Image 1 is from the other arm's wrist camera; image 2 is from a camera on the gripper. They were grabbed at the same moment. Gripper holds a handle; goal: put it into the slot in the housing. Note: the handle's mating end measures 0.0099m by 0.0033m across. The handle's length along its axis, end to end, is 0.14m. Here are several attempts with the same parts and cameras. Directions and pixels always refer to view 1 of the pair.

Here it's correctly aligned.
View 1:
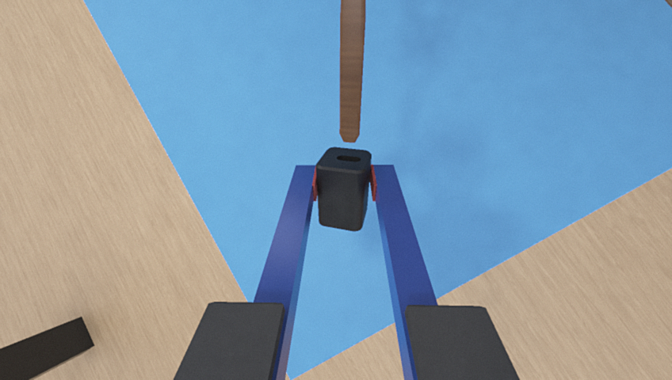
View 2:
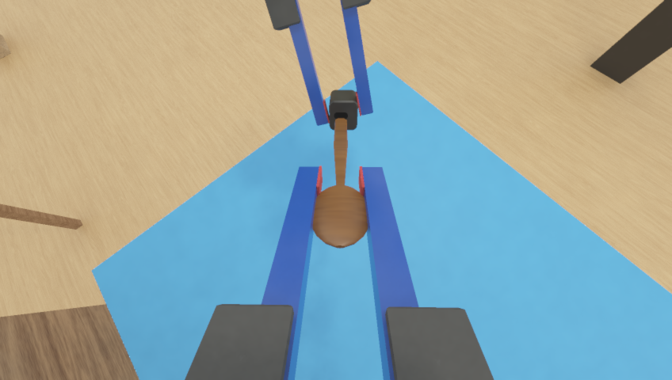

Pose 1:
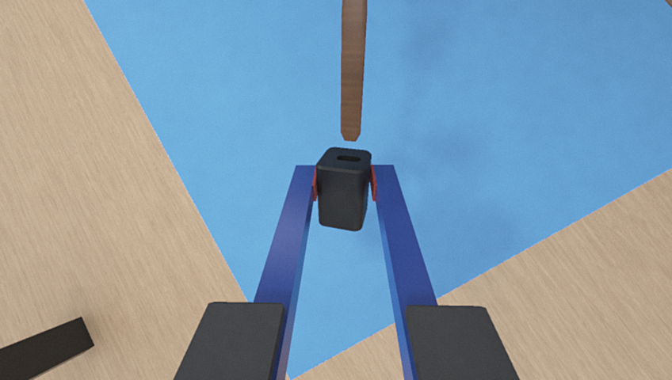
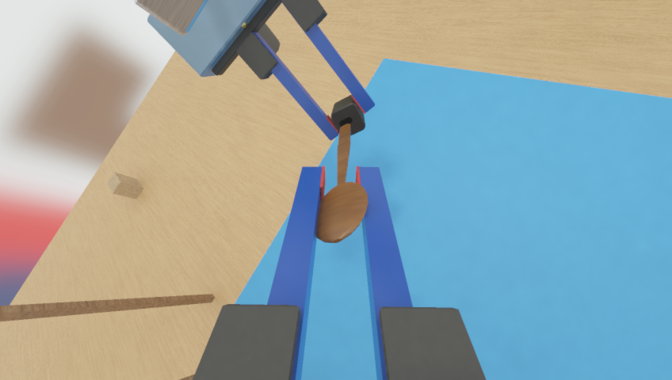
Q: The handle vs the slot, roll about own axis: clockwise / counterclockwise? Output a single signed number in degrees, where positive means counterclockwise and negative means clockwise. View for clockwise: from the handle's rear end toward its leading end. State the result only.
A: 0

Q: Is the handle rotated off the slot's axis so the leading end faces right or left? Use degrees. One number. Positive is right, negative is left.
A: 0

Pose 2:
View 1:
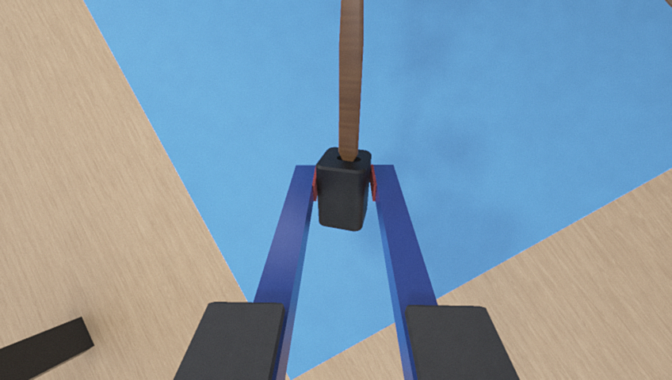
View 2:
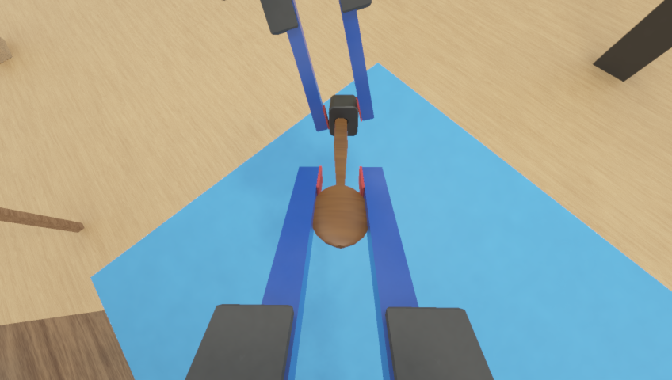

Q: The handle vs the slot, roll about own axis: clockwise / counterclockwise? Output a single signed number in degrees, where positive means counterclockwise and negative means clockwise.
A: -3

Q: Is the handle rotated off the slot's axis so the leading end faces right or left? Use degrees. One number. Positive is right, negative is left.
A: 0

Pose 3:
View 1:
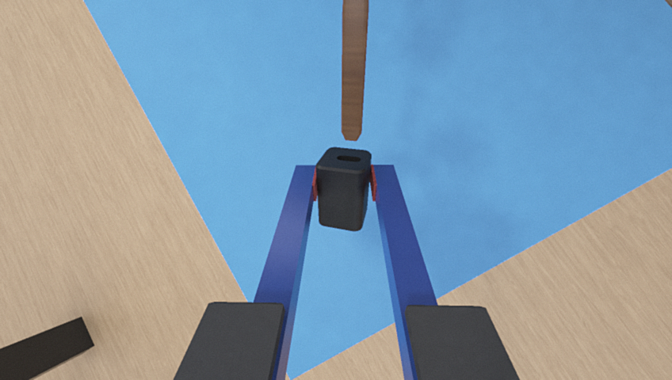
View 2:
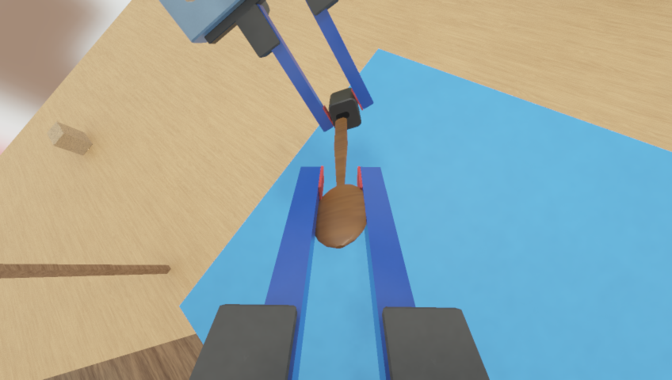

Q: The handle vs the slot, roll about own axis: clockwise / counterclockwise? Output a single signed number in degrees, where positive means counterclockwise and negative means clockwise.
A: 2

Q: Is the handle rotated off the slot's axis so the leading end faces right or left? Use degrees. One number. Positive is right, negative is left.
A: 0
